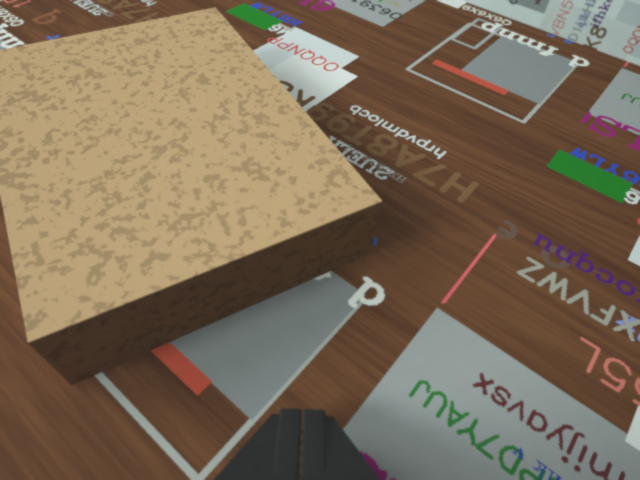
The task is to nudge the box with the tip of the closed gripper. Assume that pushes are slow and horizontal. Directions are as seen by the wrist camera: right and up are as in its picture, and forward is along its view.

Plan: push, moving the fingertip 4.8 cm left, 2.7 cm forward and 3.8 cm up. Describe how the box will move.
It slides, and turns clockwise by about 10° (seen from above).

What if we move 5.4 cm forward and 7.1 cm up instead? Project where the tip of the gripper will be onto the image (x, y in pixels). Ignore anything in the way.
[307, 180]

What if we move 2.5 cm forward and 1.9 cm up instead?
[305, 332]
